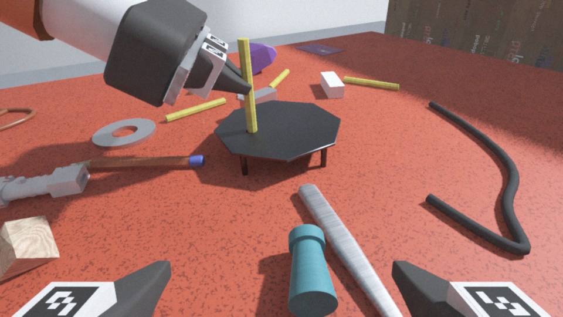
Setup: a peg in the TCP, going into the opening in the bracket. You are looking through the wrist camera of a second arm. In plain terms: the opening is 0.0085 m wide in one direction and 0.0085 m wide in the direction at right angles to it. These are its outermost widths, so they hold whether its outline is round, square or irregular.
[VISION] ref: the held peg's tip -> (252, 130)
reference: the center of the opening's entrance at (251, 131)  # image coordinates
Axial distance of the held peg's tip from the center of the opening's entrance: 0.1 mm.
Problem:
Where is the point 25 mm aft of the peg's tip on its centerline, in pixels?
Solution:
(249, 103)
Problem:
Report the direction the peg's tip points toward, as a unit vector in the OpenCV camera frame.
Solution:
[0.04, 0.83, 0.55]
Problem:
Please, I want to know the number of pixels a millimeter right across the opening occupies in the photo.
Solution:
1.2
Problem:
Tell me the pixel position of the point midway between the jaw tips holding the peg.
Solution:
(249, 87)
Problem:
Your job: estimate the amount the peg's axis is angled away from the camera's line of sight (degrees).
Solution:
62.2
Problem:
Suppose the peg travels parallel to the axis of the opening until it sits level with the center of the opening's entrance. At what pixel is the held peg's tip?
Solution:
(252, 130)
